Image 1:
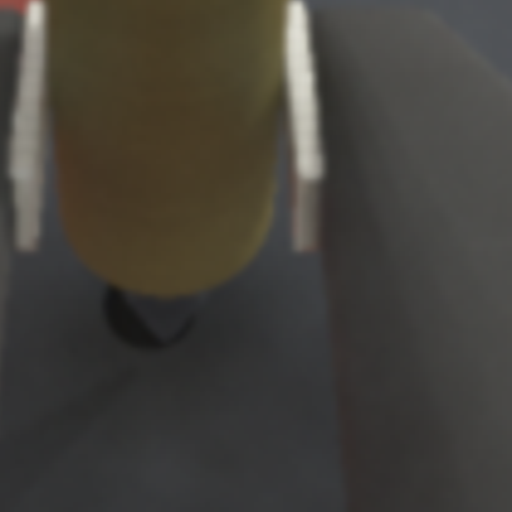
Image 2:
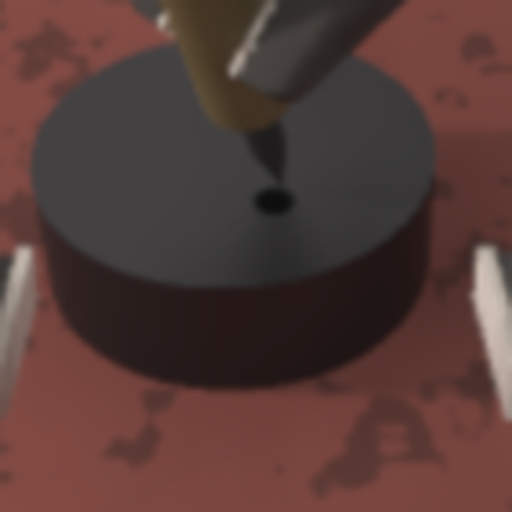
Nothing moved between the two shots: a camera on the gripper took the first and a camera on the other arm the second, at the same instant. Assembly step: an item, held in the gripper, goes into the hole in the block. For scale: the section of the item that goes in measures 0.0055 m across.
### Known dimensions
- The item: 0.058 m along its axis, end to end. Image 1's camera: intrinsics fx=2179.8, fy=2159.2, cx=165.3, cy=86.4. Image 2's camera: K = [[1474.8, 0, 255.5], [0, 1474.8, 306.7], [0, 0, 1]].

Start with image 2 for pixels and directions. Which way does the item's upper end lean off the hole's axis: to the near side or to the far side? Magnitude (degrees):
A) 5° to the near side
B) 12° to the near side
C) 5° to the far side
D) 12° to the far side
B
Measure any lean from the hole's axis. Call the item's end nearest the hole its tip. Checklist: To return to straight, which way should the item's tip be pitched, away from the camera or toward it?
The tip should be pitched 12° toward the camera.
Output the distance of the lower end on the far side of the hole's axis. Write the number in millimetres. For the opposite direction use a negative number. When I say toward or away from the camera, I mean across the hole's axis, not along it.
+2.4
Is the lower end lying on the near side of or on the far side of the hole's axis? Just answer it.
far side
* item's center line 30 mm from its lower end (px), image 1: x=165, y=100
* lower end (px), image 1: x=165, y=336
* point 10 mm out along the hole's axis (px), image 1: x=151, y=278
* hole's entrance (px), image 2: x=274, y=201
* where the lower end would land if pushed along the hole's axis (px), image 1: x=165, y=339
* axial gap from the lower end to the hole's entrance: 1.5 mm
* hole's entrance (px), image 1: x=149, y=304
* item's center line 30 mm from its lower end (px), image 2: x=228, y=35
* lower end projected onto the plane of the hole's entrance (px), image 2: x=281, y=190
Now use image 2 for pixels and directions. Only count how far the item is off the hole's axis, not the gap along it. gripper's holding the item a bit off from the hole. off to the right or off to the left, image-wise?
to the right
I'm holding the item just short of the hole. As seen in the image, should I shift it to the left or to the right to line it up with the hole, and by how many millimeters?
To the left, 1.1 mm
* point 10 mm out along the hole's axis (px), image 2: x=272, y=144
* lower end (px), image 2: x=281, y=182
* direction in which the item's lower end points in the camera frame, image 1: [0.00, 0.52, 0.85]
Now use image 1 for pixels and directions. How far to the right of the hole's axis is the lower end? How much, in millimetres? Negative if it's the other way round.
+1.0
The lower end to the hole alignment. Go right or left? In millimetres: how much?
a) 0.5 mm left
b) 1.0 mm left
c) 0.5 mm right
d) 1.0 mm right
b
